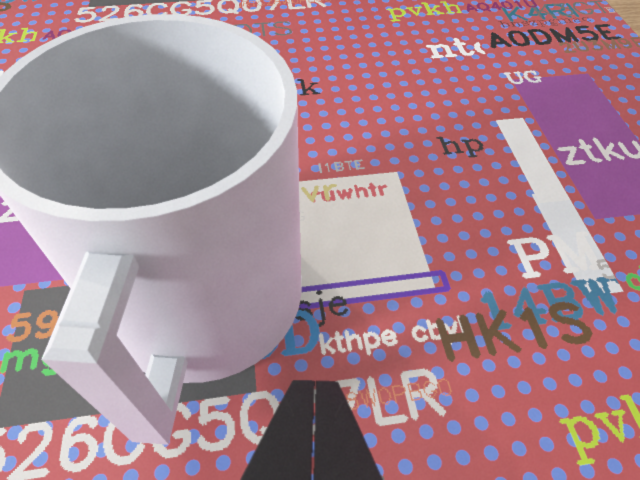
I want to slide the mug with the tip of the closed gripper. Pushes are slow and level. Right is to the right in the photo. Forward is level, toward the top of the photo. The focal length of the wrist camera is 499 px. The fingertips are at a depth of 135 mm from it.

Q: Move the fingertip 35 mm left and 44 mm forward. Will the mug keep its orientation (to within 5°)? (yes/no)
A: yes

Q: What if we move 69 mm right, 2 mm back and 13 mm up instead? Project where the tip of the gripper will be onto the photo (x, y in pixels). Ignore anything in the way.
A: (593, 381)

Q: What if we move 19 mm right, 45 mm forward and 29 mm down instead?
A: (365, 296)

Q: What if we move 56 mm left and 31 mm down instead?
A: (137, 421)

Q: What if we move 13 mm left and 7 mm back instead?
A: (265, 414)

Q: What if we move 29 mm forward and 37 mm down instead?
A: (314, 345)

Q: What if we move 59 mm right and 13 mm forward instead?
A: (520, 344)
